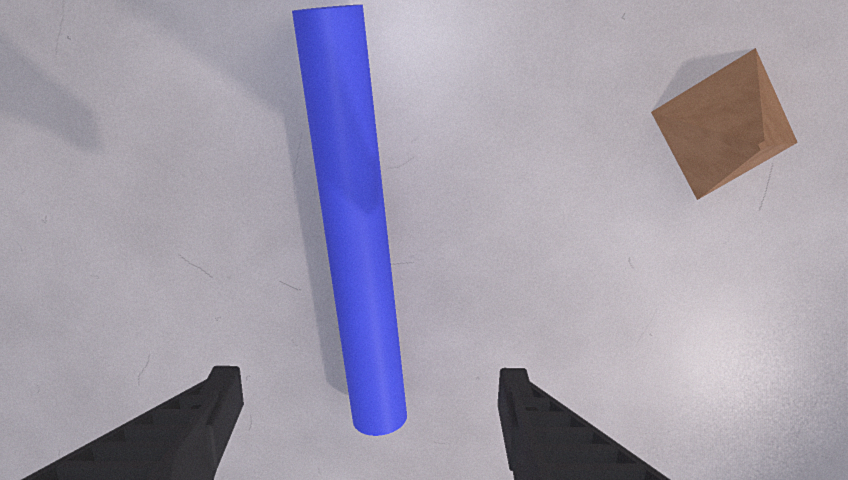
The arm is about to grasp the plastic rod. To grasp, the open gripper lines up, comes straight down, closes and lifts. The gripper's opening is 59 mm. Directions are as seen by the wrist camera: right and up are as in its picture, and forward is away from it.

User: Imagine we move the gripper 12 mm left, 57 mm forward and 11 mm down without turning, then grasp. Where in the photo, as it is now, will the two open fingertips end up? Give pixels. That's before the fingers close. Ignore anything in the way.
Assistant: [256, 380] and [440, 381]

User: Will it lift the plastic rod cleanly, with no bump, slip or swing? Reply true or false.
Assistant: true
